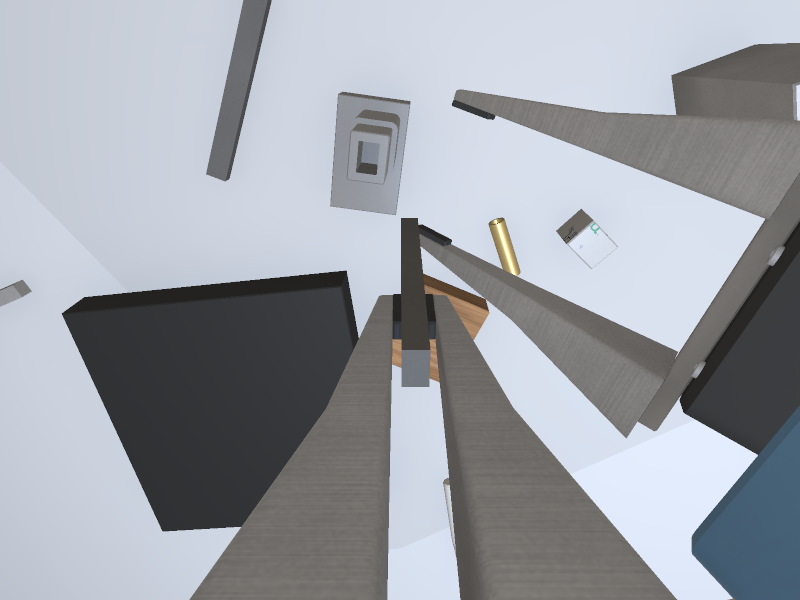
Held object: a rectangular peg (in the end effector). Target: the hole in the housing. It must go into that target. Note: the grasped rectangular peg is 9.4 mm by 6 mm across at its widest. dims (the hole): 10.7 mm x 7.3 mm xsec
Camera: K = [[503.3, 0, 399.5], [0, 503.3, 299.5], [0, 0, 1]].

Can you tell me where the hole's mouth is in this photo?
(367, 158)
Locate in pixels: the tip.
(409, 230)
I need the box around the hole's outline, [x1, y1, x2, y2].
[355, 140, 380, 175]
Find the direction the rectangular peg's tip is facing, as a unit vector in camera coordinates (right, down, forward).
[0.00, -0.47, 0.89]
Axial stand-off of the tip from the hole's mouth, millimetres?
Unclear from nearly end-on: probably 0 to 11 mm. A look from the side would settle it.
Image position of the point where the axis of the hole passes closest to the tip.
(366, 160)
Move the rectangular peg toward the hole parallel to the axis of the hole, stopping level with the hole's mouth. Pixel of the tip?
(409, 227)
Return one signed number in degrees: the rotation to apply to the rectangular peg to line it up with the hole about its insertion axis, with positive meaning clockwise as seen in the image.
7
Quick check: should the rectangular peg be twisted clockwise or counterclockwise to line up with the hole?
clockwise
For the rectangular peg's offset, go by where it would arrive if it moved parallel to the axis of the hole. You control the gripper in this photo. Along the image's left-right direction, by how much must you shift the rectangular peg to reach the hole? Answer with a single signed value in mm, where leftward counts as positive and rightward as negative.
+14.5 mm
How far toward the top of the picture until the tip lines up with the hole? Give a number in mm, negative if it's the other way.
24.5
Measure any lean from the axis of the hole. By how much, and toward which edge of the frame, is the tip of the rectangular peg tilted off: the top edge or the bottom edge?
2° toward the top edge
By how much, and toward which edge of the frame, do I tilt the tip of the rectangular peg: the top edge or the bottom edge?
2° toward the bottom edge
